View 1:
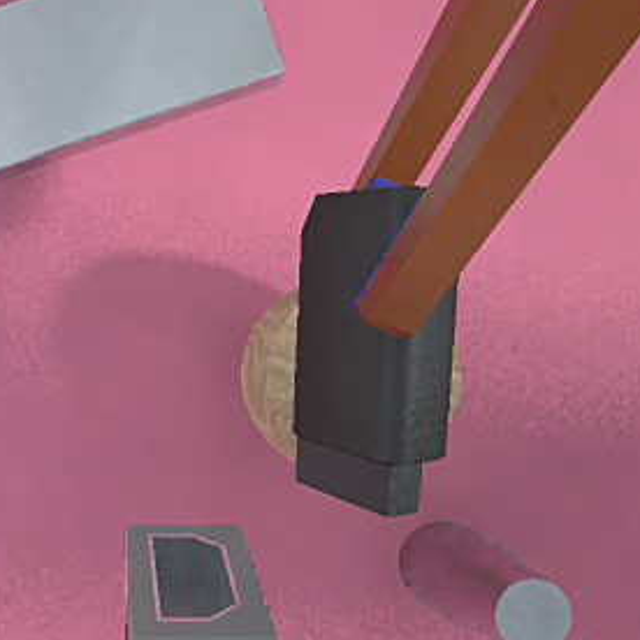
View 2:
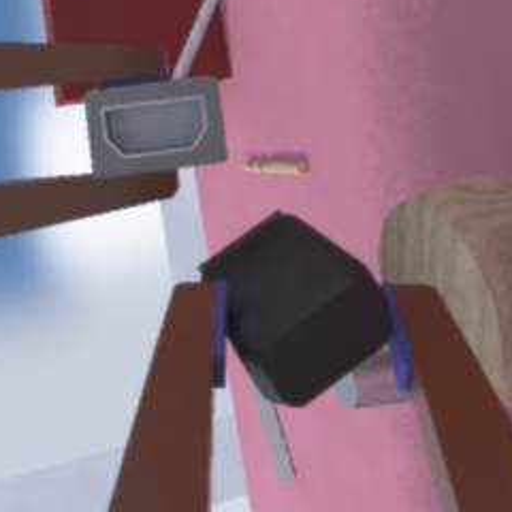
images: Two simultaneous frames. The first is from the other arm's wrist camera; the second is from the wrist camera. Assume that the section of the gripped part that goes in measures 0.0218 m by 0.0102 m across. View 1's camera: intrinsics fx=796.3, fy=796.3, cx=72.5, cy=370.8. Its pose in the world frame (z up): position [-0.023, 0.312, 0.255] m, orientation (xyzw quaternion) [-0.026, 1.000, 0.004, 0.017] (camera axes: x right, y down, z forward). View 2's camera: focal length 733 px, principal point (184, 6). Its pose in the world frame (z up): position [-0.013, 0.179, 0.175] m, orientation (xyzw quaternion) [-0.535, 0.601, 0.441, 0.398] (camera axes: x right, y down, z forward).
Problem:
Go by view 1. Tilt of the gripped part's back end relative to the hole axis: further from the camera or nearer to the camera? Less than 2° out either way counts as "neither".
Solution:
Further
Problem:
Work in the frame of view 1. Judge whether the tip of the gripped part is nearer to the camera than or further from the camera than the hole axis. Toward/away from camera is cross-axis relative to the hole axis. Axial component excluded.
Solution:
Further
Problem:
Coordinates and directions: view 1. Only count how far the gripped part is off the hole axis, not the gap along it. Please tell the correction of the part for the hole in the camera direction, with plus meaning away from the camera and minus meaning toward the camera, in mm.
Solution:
-24.1 mm
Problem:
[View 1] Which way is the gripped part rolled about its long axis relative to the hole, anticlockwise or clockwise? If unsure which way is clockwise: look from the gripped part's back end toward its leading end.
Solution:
Anticlockwise
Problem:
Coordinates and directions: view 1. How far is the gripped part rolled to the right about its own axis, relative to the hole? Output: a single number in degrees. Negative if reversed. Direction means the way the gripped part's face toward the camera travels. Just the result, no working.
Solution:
25.6
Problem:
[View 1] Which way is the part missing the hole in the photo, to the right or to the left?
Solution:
It's missing it to the right.
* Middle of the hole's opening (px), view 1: (192, 574)
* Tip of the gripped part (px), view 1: (361, 495)
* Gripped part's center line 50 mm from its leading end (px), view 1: (378, 192)
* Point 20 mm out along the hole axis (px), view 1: (194, 451)
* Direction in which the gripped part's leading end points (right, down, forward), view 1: [0.00, 0.99, 0.15]
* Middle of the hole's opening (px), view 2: (155, 127)
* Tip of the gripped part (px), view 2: (250, 256)
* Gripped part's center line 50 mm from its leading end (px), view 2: (328, 344)
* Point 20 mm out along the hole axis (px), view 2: (150, 136)
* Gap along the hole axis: 4.0 mm
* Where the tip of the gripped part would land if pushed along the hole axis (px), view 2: (248, 252)
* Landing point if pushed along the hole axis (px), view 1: (359, 516)
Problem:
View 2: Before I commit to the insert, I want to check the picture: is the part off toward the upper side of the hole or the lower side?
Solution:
It's off toward the lower side in the picture.
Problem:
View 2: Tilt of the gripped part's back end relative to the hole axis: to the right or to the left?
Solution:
Right
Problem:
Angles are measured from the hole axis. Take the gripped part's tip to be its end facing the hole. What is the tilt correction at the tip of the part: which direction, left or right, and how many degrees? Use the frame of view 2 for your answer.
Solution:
Right, 9.3°
